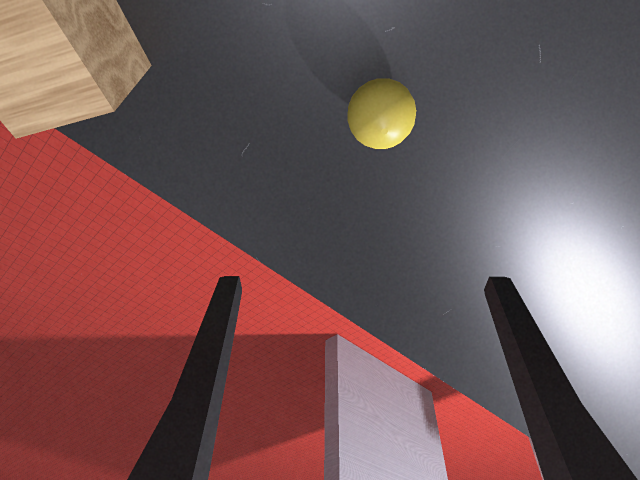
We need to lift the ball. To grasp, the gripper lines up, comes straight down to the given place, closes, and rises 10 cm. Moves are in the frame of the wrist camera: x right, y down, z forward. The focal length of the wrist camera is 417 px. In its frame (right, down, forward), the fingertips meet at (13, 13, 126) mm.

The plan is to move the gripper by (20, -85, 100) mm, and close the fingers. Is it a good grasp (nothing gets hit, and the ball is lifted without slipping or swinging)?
Yes.

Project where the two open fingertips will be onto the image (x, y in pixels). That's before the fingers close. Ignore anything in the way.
(313, 107) and (450, 106)

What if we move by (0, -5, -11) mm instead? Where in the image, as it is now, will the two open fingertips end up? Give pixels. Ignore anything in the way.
(233, 269) and (502, 269)

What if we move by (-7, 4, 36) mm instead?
(240, 282) and (431, 283)

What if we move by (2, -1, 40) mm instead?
(266, 270) and (451, 270)

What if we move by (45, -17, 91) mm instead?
(360, 232) and (504, 232)
